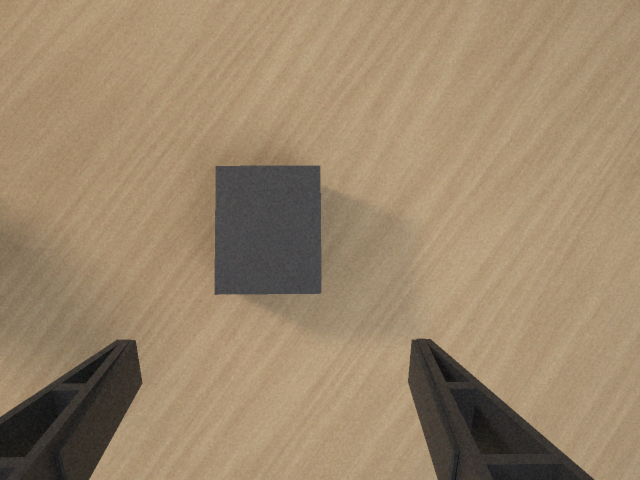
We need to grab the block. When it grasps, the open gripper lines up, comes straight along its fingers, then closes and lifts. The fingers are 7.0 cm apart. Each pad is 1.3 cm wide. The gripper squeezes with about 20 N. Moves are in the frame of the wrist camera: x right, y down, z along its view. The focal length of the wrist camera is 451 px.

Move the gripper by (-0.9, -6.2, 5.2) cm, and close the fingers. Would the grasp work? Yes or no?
Yes

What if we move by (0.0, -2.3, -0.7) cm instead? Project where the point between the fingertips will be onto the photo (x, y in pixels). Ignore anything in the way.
(272, 273)

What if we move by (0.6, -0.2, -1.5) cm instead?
(293, 372)
